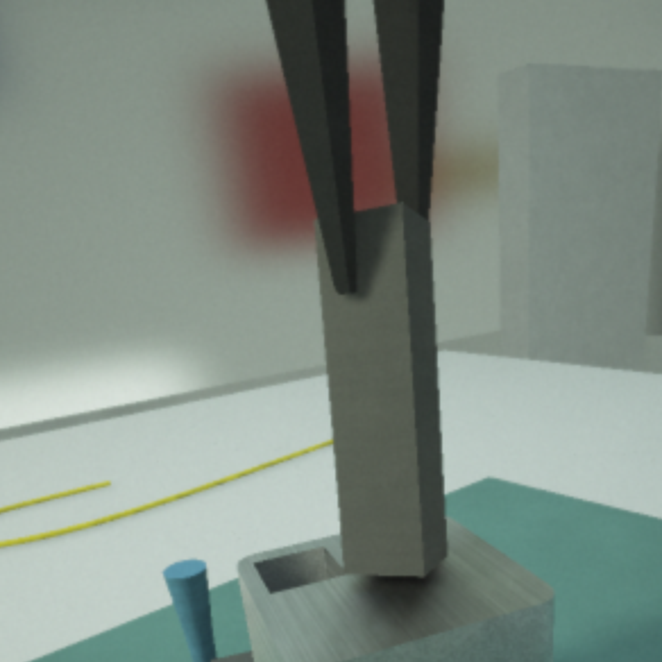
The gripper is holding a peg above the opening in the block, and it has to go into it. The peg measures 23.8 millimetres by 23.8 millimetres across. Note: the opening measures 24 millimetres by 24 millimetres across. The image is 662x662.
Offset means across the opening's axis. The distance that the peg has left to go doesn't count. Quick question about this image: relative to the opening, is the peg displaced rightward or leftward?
It's displaced rightward.
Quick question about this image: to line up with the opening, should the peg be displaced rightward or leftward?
It should be displaced leftward.
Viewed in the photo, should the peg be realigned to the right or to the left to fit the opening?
Left
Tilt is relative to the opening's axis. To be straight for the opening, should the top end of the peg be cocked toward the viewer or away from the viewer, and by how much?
Toward the viewer, 12°
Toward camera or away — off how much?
12.1 mm toward the camera.
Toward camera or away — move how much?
12.1 mm away from the camera.
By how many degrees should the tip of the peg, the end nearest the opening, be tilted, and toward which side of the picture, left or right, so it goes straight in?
2° to the right
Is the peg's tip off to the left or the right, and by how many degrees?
The left, 2°
